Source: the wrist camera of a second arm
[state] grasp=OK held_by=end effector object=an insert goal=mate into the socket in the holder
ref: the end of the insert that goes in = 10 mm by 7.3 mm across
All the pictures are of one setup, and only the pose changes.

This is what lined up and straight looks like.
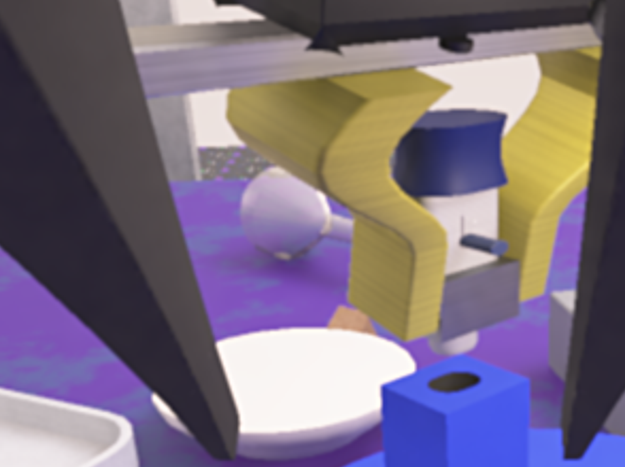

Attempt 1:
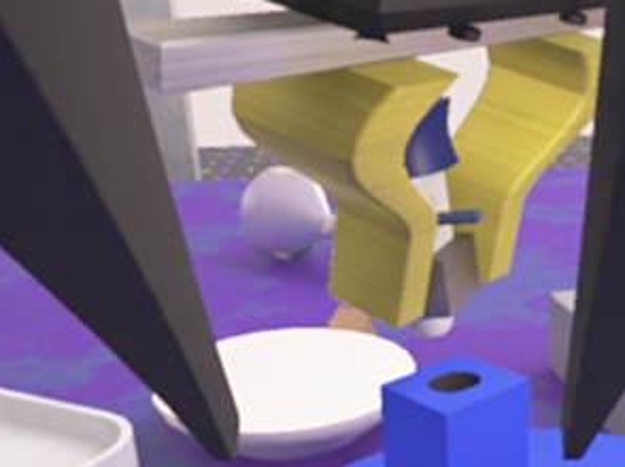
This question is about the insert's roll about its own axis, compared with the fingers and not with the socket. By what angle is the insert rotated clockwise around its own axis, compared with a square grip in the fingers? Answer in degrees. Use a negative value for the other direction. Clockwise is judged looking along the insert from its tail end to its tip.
-16
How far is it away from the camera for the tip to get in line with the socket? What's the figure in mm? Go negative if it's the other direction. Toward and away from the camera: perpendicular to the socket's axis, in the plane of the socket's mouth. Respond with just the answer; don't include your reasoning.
-6
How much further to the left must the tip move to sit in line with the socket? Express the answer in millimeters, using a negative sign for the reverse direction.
-4
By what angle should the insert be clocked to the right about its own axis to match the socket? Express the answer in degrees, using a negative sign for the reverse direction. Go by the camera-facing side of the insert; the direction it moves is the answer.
-29
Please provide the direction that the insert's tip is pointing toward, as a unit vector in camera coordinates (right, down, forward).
[0.13, 0.91, 0.40]
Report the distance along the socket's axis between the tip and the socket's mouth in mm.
8 mm

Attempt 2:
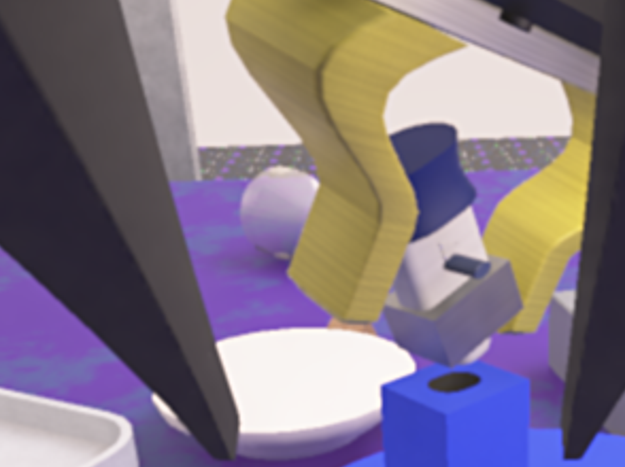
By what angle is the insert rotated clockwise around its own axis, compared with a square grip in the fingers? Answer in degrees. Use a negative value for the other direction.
6
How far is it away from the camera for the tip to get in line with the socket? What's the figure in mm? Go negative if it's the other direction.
-3
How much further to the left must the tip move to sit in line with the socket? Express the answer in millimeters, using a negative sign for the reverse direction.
3
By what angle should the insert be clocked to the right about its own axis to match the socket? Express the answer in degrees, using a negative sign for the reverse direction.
1
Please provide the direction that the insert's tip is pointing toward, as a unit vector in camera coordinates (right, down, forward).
[0.28, 0.74, 0.62]
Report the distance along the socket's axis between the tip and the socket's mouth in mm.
5 mm

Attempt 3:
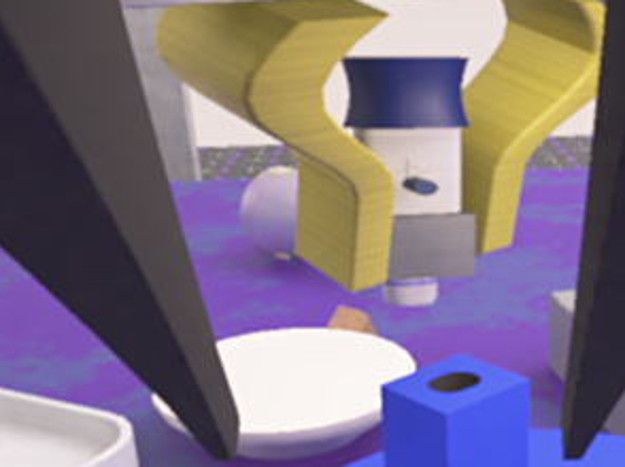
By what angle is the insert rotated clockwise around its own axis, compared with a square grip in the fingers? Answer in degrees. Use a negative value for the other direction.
26
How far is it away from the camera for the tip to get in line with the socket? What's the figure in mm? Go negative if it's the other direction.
1
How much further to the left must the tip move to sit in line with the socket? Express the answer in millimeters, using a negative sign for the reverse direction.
-8
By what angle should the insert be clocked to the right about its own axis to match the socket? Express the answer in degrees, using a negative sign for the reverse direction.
26
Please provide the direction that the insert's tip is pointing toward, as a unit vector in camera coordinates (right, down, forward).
[0.00, 0.94, 0.34]
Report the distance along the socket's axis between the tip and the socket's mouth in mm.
17 mm

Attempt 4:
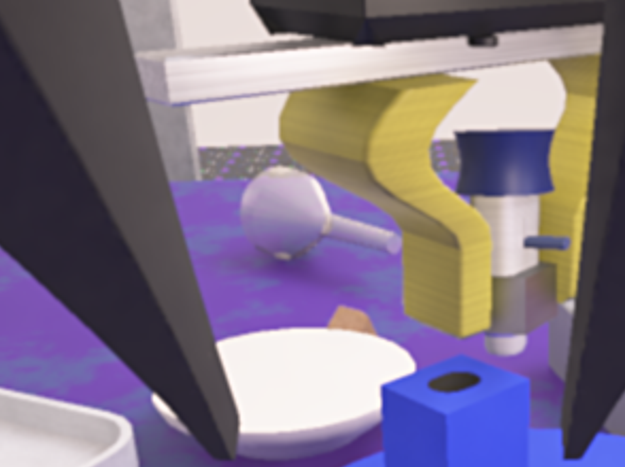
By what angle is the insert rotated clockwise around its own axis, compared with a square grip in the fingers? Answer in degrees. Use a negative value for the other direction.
-23
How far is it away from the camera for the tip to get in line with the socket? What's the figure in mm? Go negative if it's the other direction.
-8
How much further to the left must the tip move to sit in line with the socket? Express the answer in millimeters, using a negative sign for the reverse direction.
10
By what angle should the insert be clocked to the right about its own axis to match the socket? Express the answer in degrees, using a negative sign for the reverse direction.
-23
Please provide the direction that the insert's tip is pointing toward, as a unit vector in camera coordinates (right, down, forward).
[0.01, 0.95, 0.32]
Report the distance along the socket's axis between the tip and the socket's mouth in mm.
3 mm

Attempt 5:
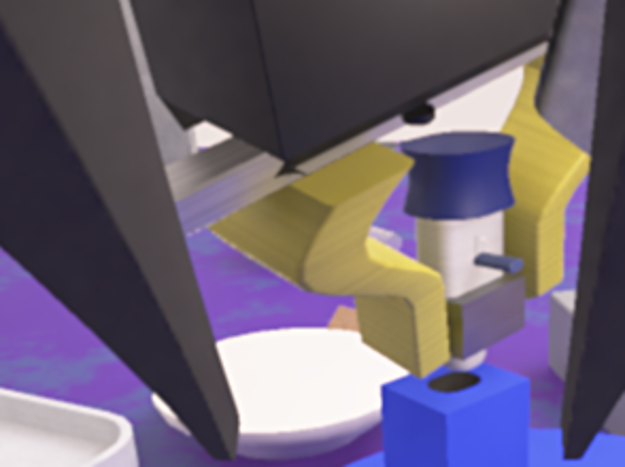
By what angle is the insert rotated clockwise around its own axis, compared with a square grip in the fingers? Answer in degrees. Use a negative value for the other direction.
-9
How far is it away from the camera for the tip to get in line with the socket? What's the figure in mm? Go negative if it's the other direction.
-3
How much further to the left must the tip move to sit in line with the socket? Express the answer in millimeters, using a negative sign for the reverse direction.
2
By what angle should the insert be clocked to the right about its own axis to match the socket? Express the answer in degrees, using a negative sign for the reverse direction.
-10
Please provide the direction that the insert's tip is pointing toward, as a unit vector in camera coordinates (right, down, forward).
[0.02, 0.89, 0.46]
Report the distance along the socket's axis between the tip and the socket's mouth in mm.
3 mm

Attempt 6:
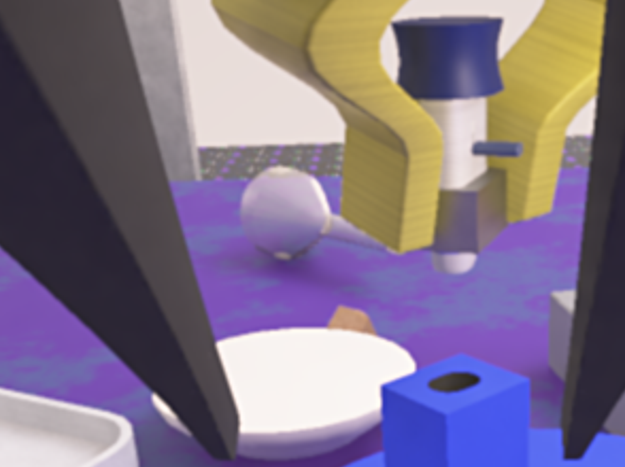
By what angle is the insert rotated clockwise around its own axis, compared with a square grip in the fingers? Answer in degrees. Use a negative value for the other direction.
-29
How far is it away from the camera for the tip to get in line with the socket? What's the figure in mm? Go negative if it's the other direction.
-2
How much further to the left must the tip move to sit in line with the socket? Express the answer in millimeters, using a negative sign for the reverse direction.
0
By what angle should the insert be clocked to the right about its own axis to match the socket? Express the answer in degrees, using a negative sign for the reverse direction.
-29
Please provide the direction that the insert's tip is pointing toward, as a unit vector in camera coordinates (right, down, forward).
[0.02, 0.90, 0.45]
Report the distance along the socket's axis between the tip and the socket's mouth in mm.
22 mm

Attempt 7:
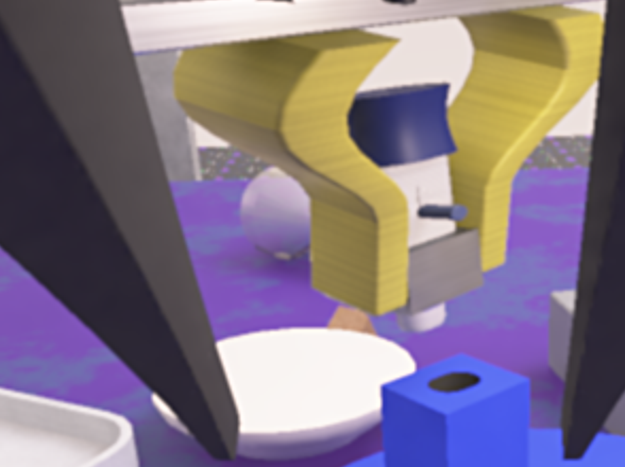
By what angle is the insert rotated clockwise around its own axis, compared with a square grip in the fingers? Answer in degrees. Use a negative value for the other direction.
0
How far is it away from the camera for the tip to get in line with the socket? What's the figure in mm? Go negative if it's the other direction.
-1
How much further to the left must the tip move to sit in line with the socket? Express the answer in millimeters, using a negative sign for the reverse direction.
-6
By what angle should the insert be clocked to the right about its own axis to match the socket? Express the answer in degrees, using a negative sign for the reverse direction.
-7
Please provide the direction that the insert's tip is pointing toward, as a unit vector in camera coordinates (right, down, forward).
[0.11, 0.91, 0.40]
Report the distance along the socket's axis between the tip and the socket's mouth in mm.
12 mm
